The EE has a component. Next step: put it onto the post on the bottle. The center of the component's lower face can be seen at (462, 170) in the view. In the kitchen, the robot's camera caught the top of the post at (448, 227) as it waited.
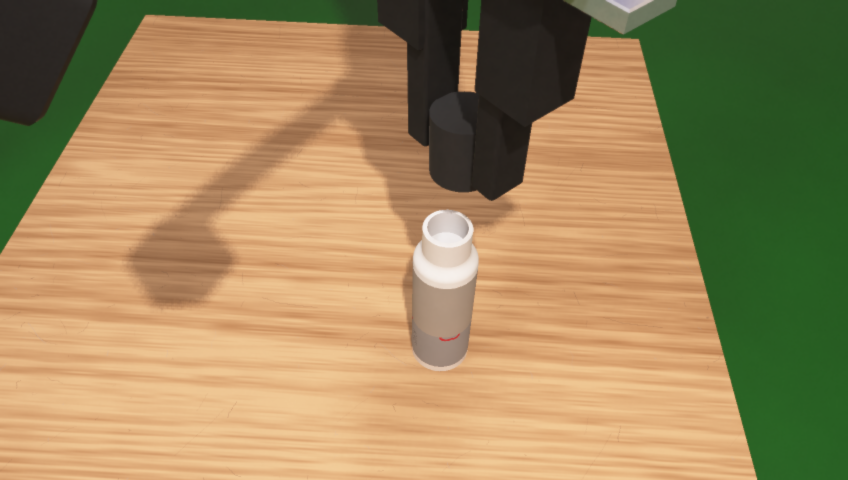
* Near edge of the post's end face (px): (446, 246)
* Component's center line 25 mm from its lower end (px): (465, 112)
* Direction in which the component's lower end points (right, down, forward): [0.00, 0.68, 0.73]
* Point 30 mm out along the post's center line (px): (452, 169)
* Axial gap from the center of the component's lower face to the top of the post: 26.2 mm
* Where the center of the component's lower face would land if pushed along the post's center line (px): (457, 220)
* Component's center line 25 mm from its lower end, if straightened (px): (467, 114)
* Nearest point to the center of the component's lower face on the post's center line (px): (451, 177)
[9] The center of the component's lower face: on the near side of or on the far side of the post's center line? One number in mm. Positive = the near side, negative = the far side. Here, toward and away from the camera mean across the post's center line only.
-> -3.9
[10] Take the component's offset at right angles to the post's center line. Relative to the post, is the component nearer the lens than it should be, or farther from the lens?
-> Farther
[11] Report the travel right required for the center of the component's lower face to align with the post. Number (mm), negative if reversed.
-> -3.6
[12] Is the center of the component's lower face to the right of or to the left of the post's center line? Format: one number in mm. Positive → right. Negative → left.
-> +3.6
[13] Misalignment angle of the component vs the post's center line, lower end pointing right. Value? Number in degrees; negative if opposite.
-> +1
